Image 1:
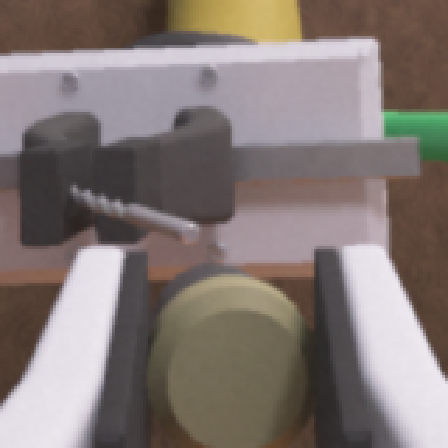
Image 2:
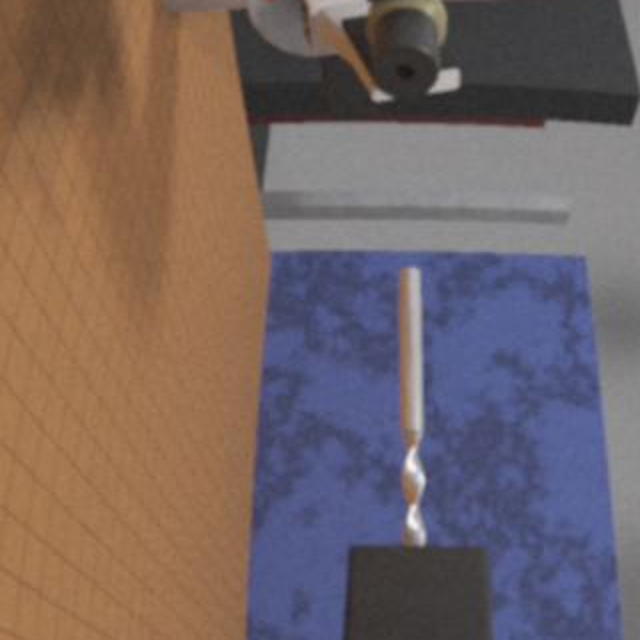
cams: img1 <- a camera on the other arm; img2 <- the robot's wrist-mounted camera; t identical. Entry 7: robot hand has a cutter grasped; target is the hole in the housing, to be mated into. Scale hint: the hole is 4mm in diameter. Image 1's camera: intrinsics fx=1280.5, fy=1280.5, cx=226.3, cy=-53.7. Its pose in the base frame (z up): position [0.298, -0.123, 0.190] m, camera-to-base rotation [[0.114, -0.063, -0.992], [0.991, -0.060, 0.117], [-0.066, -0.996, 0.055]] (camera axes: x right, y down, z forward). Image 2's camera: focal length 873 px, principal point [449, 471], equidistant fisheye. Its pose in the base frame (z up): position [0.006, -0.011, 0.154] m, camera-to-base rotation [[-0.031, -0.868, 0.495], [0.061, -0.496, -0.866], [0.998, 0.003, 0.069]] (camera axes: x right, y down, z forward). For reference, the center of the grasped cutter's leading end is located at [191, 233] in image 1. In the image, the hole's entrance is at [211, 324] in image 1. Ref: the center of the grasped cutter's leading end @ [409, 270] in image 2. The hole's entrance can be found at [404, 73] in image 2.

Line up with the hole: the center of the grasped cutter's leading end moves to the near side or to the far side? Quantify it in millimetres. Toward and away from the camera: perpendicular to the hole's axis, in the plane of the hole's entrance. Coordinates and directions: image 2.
2.6 mm to the far side
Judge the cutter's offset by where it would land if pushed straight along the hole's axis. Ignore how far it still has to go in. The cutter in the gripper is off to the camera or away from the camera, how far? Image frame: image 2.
To the camera, 2.6 mm.
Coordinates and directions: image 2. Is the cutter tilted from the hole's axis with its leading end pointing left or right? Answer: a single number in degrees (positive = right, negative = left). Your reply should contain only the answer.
-1
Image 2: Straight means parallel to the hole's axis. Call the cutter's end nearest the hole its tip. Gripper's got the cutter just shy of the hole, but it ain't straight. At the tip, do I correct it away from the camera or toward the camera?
Away
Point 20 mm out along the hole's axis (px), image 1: [196, 290]
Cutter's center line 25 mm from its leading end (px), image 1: [132, 213]
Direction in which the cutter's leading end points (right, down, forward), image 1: [0.44, -0.06, -0.90]
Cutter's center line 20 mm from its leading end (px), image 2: [411, 398]
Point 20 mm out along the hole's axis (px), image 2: [402, 133]
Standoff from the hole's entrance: 56.7 mm
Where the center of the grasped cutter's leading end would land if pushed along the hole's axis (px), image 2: [412, 62]
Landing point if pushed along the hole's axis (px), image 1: [233, 308]
